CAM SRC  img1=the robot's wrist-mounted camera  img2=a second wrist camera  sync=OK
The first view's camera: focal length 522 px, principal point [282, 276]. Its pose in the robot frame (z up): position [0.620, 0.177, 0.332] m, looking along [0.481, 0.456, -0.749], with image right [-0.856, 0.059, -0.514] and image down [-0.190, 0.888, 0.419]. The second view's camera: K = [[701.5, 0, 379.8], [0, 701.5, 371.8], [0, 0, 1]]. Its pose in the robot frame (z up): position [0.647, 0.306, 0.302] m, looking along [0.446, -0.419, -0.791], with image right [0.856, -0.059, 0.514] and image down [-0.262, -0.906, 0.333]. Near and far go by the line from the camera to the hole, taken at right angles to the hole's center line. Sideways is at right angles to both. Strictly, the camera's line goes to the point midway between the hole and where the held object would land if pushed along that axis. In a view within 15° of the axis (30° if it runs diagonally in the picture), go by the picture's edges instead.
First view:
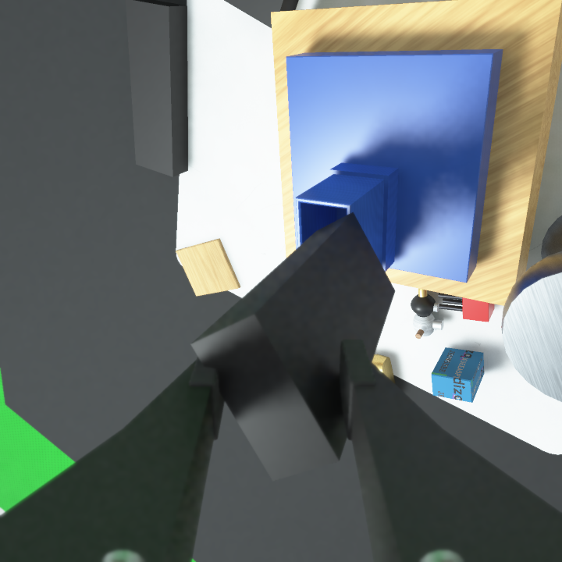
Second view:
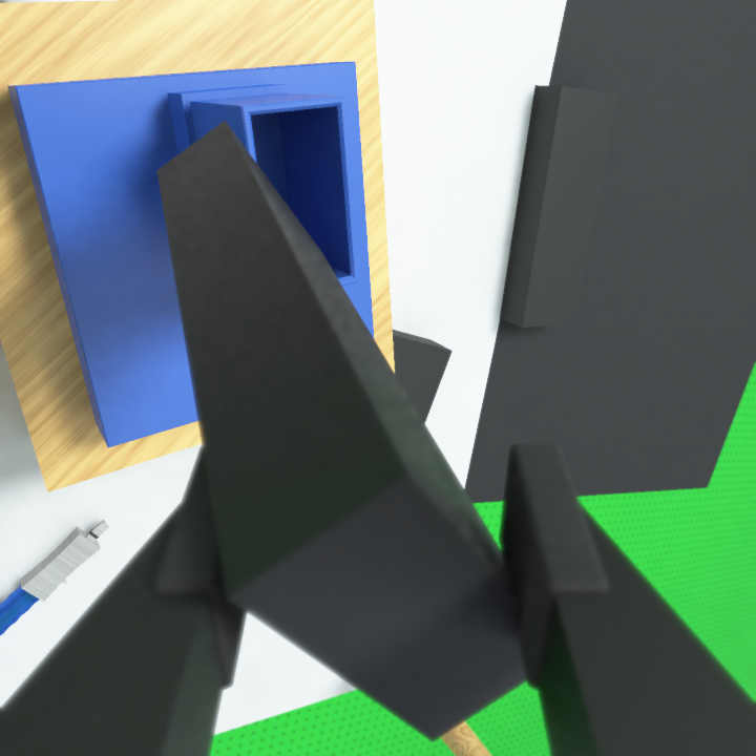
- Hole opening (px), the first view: [323, 250]
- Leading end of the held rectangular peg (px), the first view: [355, 260]
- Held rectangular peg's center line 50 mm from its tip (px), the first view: [329, 301]
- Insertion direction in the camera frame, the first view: [0.51, -0.42, 0.75]
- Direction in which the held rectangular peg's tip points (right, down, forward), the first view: [0.30, -0.30, 0.90]
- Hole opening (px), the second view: [306, 202]
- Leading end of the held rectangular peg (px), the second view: [244, 213]
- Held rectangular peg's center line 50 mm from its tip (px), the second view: [288, 316]
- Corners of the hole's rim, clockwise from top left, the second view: [251, 115], [338, 106], [352, 276], [274, 294]
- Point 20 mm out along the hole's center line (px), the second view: [345, 215]
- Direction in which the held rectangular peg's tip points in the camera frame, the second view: [-0.30, -0.53, 0.79]
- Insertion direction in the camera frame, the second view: [-0.51, -0.33, 0.79]
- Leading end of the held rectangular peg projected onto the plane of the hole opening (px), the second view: [240, 211]
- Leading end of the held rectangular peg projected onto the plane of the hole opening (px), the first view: [358, 258]

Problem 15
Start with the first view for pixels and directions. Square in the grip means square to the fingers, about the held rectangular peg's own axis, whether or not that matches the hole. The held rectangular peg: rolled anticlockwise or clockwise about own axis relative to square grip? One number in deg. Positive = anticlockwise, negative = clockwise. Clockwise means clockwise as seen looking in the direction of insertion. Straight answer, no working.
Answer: 30.7

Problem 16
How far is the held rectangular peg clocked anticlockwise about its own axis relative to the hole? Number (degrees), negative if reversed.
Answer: 31.3

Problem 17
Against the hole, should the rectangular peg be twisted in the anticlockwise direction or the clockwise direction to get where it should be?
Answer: clockwise

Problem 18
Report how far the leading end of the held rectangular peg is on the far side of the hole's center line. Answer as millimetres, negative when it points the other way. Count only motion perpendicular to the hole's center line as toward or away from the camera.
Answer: -11

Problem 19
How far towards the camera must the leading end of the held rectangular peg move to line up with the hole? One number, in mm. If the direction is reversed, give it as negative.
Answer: -11

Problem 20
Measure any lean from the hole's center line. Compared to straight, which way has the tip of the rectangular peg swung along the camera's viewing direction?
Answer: Away from the camera

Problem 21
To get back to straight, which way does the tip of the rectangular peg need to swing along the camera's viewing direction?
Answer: Toward the camera
